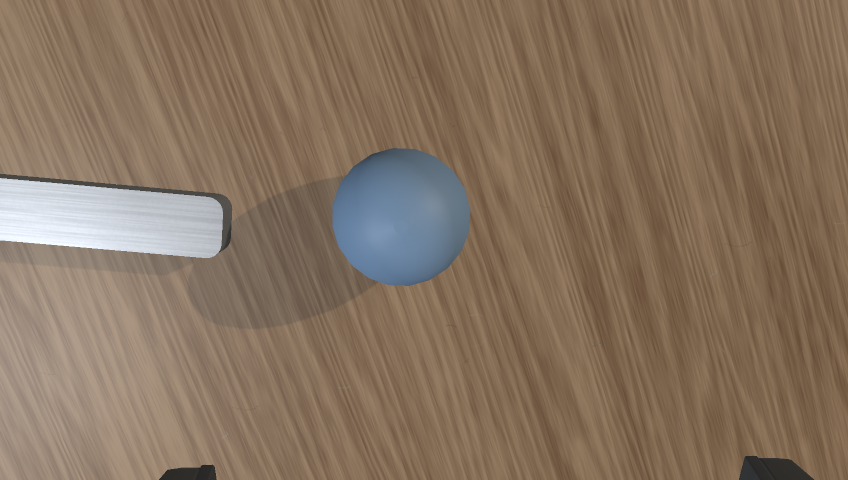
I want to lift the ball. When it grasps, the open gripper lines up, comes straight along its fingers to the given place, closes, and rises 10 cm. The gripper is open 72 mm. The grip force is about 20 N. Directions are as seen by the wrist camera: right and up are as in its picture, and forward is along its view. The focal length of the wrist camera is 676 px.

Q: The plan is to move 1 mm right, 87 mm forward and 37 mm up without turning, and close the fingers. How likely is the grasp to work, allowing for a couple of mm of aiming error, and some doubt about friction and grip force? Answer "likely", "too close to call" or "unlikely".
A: likely
